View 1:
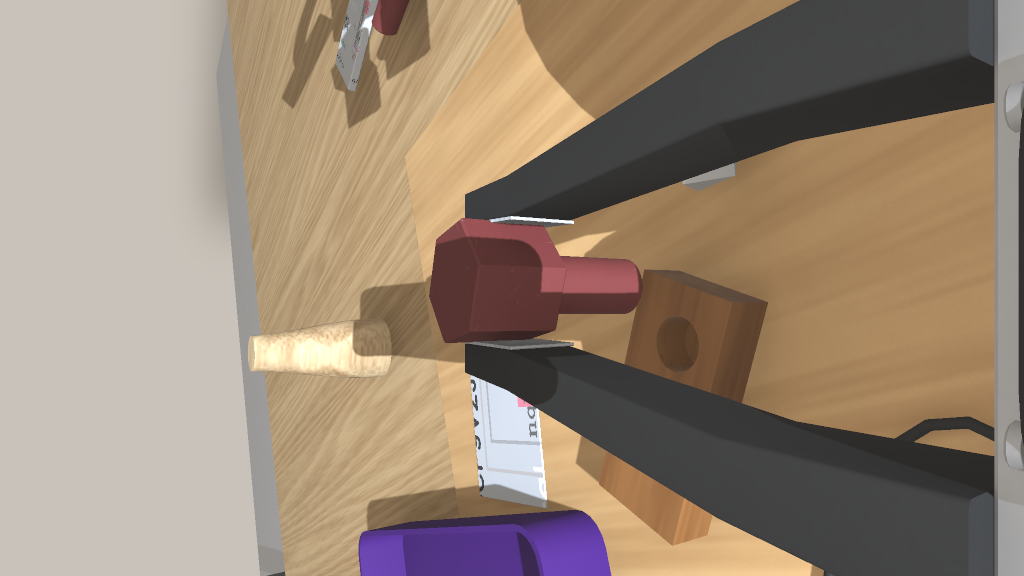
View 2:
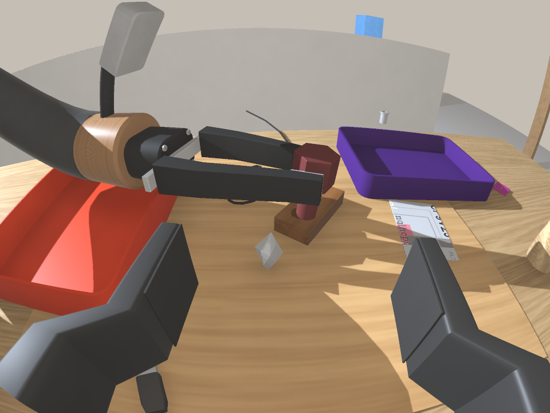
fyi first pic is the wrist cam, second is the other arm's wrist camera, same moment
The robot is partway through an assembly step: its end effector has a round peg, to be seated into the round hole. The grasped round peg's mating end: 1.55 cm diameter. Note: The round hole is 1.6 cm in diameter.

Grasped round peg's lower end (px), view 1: [626, 286]
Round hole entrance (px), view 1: [676, 344]
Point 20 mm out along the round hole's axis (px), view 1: [624, 347]
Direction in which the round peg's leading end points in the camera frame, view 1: [0.88, 0.02, 0.48]
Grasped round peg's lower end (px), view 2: [305, 214]
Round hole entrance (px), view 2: [299, 212]
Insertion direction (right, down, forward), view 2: [-0.02, 0.81, 0.59]
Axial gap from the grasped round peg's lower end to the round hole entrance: 12.0 mm
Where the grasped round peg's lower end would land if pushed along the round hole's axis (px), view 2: [304, 226]
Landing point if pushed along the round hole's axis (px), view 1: [657, 286]
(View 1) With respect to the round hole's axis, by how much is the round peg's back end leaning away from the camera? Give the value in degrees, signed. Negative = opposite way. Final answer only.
4
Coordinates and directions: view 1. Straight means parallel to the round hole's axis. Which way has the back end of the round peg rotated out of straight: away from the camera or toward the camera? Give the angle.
Away from the camera, 4°
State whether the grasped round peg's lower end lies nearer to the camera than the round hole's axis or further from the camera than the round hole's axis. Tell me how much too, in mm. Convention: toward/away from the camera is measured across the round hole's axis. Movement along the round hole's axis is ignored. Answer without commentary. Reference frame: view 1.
Further, 6.8 mm
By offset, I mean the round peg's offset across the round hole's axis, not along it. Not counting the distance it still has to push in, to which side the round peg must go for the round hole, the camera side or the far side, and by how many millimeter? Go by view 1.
To the camera side, 6.8 mm.
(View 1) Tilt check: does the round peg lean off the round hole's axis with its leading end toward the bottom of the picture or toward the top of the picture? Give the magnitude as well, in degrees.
Down, 1°
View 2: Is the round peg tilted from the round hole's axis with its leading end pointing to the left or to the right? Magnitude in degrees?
Left, 4°
